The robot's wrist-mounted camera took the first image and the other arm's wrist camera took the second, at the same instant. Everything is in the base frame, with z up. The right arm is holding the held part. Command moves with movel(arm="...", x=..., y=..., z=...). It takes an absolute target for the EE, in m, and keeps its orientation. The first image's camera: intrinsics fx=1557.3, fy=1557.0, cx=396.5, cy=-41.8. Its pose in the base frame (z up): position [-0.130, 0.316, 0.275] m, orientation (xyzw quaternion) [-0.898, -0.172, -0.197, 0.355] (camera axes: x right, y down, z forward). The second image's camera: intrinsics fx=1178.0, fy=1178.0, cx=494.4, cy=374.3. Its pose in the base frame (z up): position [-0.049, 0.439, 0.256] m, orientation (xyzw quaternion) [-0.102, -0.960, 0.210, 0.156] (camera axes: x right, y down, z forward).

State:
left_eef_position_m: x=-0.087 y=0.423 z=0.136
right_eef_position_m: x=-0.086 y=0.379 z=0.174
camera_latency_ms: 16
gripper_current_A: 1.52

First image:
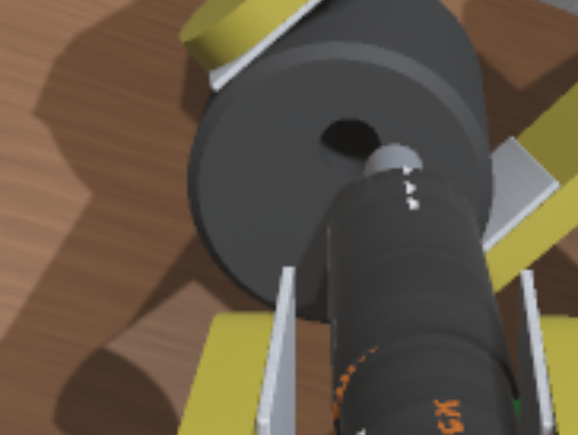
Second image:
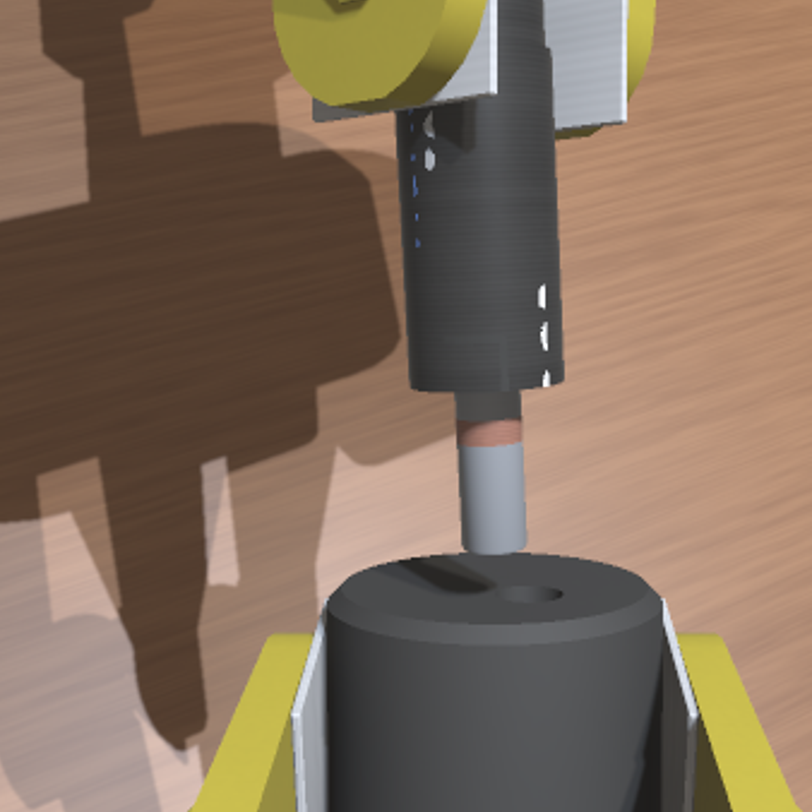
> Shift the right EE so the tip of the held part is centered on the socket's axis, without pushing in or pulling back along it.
movel(arm="right", x=-0.090, y=0.378, z=0.172)
